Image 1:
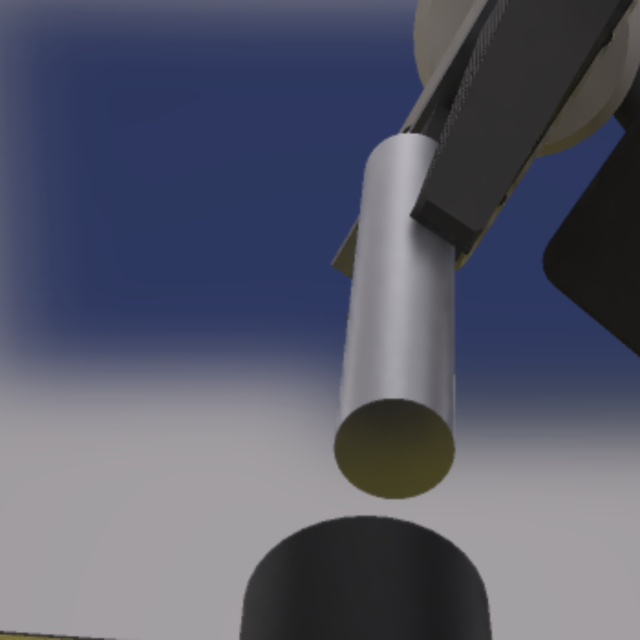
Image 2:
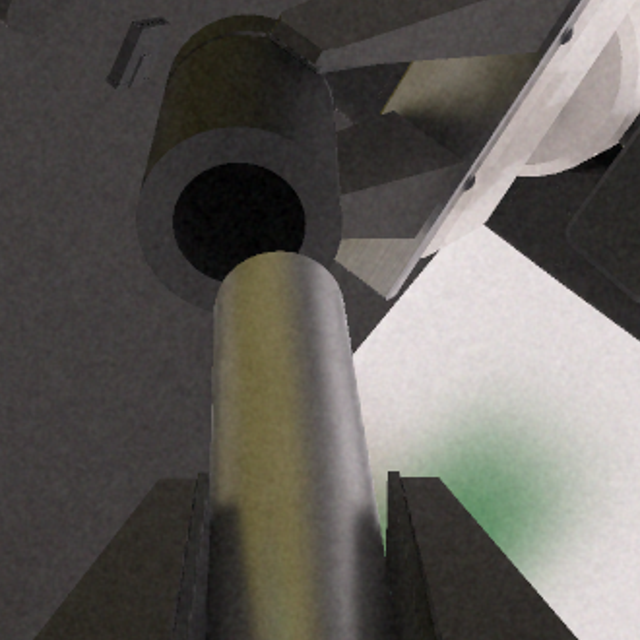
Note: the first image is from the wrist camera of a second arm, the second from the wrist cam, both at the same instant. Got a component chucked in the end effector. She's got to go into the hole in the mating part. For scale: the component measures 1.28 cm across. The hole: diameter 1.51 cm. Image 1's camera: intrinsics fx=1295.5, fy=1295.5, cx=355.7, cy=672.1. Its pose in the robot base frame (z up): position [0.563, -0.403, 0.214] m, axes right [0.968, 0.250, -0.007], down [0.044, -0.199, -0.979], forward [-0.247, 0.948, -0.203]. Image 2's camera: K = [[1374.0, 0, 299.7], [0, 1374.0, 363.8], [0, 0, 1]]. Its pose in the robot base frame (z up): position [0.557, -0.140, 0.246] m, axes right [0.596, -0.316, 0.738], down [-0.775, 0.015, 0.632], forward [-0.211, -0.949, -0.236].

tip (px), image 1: (394, 450)
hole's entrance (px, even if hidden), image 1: (365, 614)
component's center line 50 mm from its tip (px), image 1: (405, 233)
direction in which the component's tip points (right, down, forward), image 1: [-0.05, 0.70, -0.71]
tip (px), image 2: (279, 311)
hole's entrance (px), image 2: (239, 224)
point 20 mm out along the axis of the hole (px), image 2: (232, 307)
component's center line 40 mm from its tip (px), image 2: (295, 552)
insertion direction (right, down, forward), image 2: [0.00, -0.50, 0.86]
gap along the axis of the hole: 22.2 mm
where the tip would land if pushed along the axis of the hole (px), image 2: (280, 218)
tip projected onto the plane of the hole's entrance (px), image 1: (398, 584)

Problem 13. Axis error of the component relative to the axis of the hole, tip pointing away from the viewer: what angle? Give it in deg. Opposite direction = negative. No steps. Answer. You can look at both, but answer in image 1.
1

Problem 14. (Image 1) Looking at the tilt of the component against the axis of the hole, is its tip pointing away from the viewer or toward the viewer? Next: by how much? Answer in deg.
away, 1°

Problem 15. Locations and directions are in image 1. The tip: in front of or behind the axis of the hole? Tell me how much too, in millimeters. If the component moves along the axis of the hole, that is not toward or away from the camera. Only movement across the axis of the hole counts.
in front, 3.6 mm

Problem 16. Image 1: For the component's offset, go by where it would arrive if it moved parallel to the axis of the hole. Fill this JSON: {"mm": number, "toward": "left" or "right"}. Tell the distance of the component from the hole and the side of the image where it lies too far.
{"mm": 3.1, "toward": "right"}

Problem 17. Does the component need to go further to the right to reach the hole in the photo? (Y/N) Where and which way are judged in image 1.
N

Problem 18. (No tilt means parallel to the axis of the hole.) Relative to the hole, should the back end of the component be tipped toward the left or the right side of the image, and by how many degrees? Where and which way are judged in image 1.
Toward the left side, 3 degrees

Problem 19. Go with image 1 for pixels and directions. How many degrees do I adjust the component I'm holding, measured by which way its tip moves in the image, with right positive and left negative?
3°

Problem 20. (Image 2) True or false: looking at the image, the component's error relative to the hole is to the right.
True
